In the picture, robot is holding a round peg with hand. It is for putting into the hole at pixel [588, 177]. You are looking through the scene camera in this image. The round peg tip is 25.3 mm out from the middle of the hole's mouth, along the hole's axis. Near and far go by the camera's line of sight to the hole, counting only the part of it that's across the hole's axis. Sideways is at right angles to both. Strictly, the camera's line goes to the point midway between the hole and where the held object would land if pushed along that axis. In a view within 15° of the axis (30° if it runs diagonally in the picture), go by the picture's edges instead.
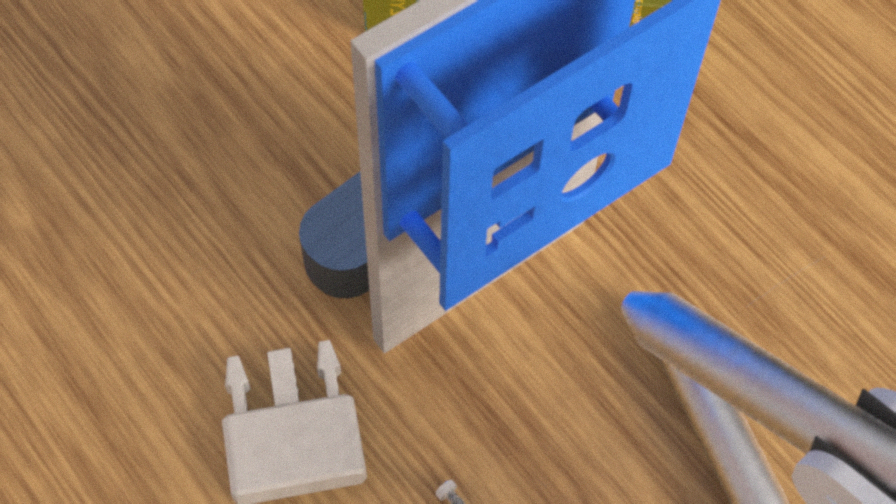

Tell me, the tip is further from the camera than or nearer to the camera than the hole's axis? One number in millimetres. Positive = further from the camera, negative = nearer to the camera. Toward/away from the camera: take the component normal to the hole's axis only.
8.8
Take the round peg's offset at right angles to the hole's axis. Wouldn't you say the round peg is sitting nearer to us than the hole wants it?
No
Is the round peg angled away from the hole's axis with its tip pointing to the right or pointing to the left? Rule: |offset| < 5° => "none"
Left
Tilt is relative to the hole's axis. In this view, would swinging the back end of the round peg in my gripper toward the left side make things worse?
No
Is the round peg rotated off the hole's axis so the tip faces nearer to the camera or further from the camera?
Further
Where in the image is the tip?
[629, 302]
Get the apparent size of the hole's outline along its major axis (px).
63 px
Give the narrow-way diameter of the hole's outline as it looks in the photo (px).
21 px
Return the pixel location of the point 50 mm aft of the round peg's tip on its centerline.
[817, 421]
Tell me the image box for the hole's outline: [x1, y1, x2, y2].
[563, 155, 613, 199]
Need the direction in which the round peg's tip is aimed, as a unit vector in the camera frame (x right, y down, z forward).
[-0.68, -0.46, 0.56]
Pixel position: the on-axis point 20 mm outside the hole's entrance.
[646, 242]
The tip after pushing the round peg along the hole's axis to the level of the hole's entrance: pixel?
[559, 221]
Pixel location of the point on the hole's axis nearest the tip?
[661, 259]
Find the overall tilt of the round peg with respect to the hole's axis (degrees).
20°
